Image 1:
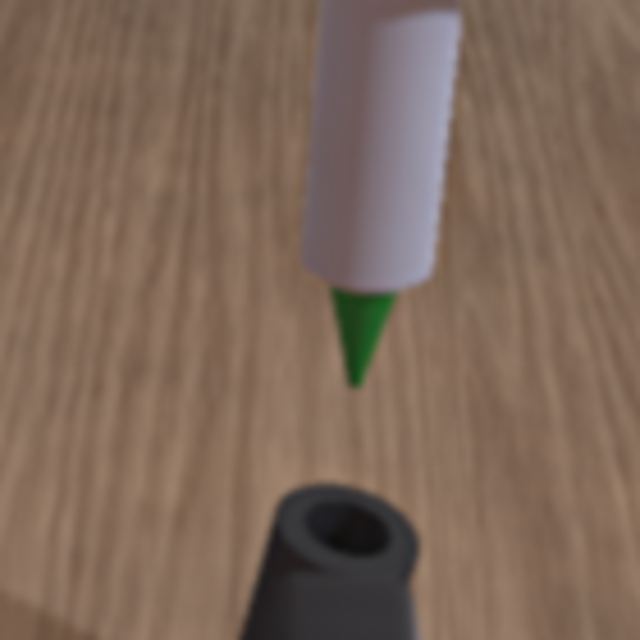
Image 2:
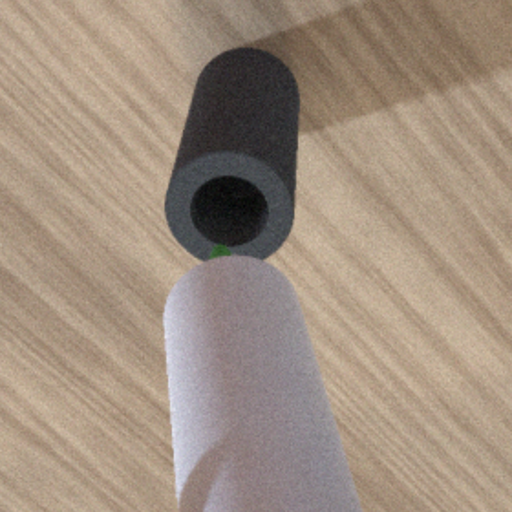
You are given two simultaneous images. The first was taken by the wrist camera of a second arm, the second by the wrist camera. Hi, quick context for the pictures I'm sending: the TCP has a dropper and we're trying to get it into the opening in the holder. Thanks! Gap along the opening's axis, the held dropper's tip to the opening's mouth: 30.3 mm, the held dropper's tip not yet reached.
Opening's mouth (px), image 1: (348, 528)
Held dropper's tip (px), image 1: (354, 384)
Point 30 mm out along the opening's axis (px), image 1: (395, 373)
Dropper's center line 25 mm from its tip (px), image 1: (369, 232)
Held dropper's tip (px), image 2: (220, 251)
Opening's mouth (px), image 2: (229, 211)
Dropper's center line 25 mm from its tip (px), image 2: (235, 333)
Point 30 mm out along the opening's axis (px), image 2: (215, 298)
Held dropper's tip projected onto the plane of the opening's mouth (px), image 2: (233, 167)
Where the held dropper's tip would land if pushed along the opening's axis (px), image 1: (307, 543)
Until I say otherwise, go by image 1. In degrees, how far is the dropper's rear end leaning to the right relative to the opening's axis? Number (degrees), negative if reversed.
-10
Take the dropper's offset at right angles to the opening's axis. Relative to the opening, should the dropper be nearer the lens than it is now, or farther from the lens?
Farther
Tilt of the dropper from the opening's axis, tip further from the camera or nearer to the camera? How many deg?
2° nearer
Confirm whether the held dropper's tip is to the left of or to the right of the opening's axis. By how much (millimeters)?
5.3 mm left
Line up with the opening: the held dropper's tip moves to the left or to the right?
Right
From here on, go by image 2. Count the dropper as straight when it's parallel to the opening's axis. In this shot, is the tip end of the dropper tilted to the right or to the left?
It's tilted to the left.
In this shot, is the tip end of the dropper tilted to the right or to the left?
It's tilted to the left.
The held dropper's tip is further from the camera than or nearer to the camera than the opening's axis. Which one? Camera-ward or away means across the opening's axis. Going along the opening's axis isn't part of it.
Nearer
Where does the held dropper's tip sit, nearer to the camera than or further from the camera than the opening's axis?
Nearer
